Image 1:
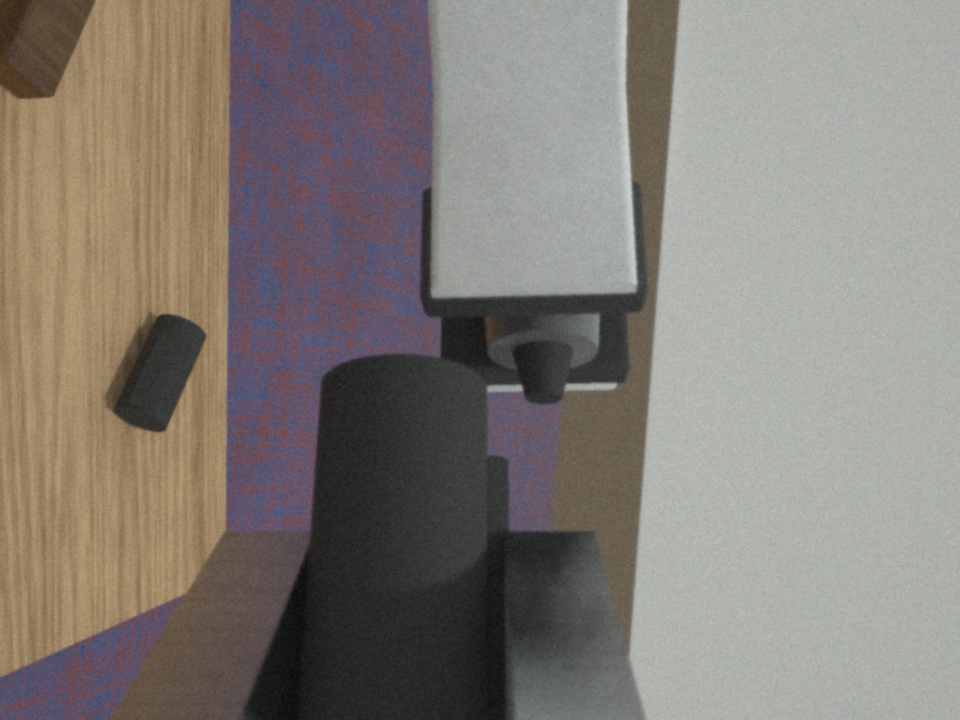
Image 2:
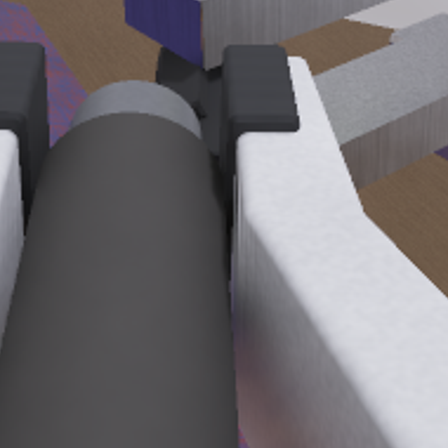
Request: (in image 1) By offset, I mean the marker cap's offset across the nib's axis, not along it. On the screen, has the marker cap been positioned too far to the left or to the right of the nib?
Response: It has been positioned too far to the left.
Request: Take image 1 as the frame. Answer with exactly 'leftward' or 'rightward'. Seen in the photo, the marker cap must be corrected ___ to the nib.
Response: rightward
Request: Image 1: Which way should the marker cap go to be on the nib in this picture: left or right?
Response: right
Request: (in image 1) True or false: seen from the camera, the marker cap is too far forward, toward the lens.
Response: True
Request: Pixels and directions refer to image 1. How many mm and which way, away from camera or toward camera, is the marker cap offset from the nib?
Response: 9 mm toward the camera.
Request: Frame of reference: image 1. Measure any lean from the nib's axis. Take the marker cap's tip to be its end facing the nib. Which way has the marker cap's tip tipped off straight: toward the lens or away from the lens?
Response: Away from the lens, by 2°.
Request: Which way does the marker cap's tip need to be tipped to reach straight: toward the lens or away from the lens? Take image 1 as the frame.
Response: Toward the lens, by 2°.
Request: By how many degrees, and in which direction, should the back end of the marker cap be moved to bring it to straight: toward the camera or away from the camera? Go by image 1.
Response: 2°, away from the camera
